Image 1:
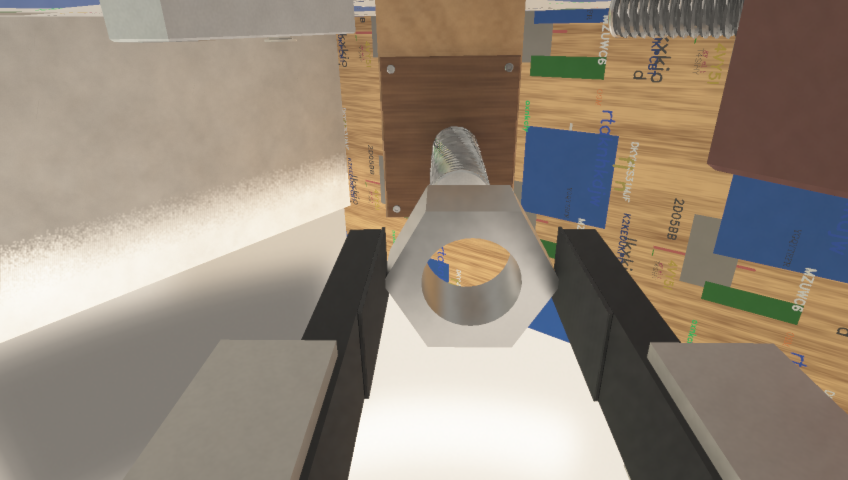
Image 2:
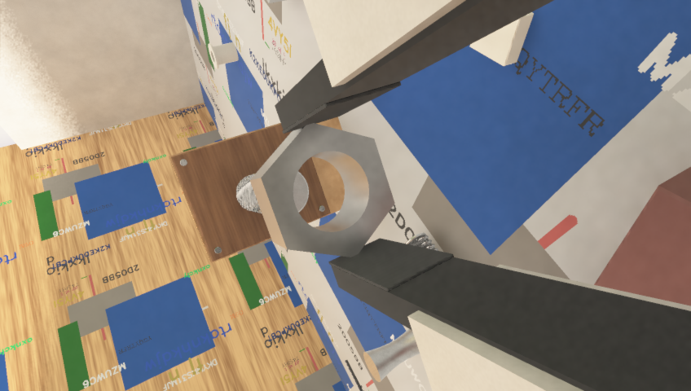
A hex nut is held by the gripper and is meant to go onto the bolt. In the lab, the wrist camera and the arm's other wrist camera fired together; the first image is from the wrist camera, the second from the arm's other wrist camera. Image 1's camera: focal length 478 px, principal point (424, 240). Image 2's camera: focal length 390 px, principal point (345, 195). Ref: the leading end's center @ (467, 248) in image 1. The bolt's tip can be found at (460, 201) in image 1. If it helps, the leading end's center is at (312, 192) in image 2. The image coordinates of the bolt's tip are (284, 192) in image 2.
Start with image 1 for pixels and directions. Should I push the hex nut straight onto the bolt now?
Yes. It's lined up and straight, so guide it straight on.
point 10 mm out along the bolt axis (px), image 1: (461, 210)
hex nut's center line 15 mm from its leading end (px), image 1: (470, 273)
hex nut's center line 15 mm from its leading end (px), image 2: (326, 191)
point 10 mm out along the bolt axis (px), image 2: (290, 191)
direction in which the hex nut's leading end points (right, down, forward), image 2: [-0.38, 0.00, 0.92]
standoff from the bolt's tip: 40.6 mm
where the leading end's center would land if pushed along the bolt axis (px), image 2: (284, 192)
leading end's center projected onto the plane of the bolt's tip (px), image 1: (461, 201)
